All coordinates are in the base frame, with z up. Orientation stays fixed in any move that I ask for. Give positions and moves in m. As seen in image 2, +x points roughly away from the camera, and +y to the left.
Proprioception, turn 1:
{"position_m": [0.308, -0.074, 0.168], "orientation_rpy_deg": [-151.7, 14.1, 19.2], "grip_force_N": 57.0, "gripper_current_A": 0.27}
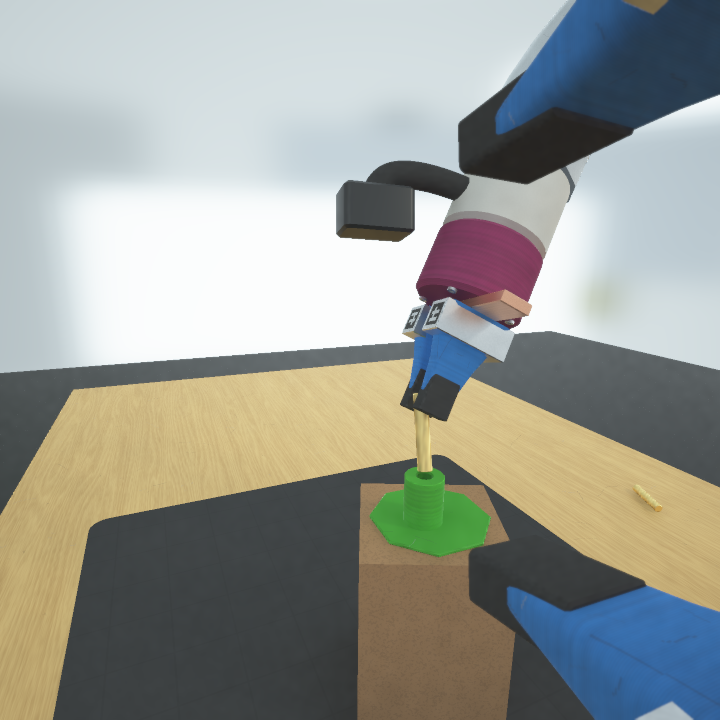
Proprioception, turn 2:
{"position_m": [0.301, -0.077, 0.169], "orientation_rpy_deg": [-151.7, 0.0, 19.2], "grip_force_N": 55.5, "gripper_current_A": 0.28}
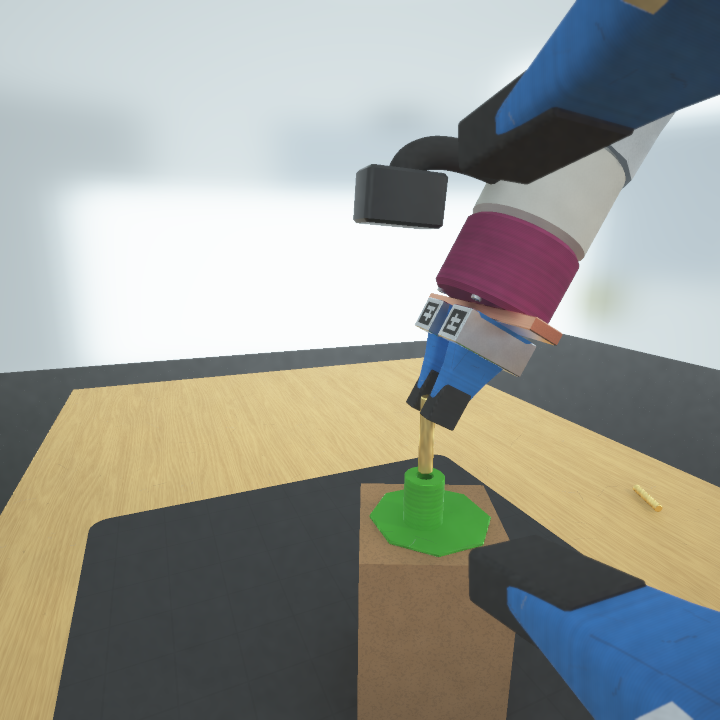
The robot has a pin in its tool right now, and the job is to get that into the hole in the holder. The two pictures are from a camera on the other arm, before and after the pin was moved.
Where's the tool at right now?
[0.301, -0.077, 0.169]
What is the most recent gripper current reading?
0.28 A
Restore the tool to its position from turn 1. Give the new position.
[0.308, -0.074, 0.168]
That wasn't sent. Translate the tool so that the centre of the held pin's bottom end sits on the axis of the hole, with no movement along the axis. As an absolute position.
[0.301, -0.077, 0.169]
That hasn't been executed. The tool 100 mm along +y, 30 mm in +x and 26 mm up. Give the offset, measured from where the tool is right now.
[0.030, 0.100, 0.026]
